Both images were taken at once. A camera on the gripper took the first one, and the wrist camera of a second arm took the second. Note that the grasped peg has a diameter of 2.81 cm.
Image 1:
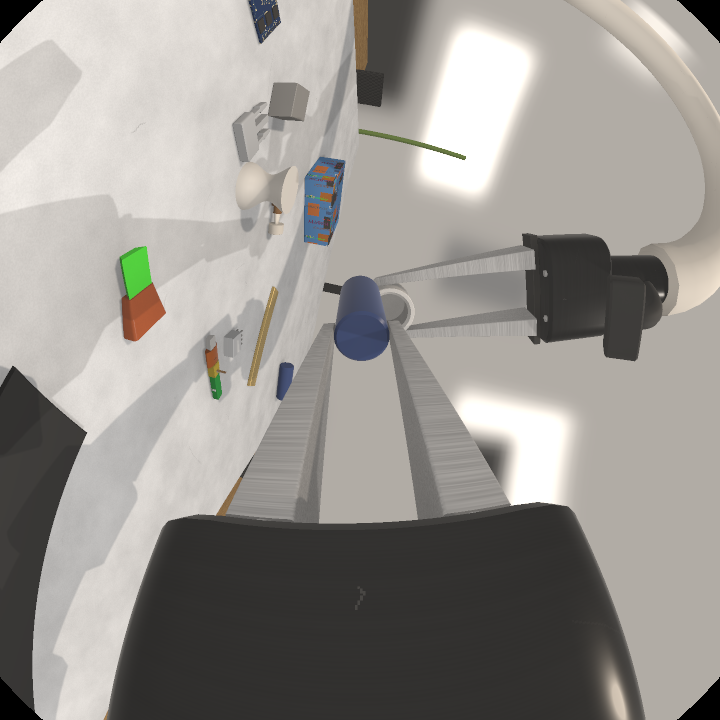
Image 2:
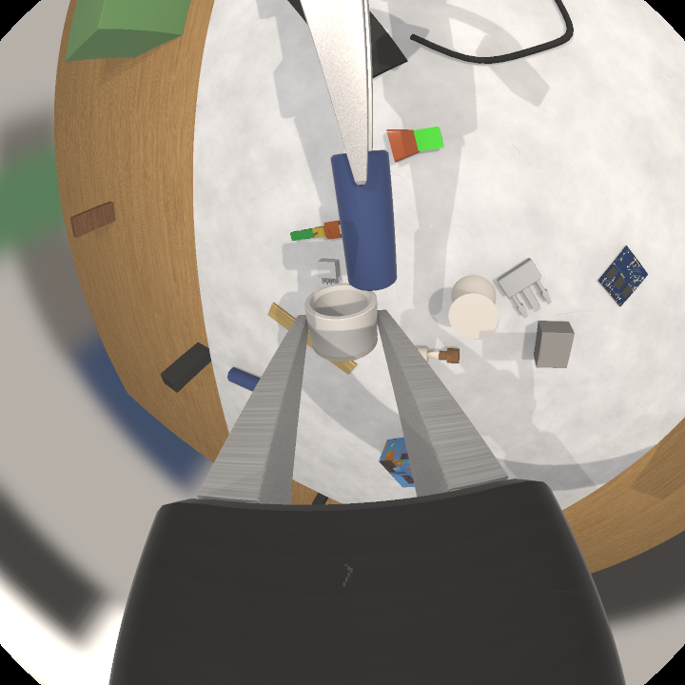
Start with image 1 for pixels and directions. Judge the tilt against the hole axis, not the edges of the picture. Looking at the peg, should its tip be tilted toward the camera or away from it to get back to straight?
away
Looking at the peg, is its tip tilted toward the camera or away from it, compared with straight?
toward
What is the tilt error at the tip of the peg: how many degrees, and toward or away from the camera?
2.7° toward the camera
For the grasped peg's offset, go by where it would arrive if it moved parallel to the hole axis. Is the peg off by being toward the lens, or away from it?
Toward the lens, 17.4 mm.
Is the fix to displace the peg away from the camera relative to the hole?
Yes
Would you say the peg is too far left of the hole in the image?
Yes
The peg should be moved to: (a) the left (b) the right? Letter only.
b
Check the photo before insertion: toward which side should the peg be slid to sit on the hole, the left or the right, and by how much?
The right, 19.5 mm
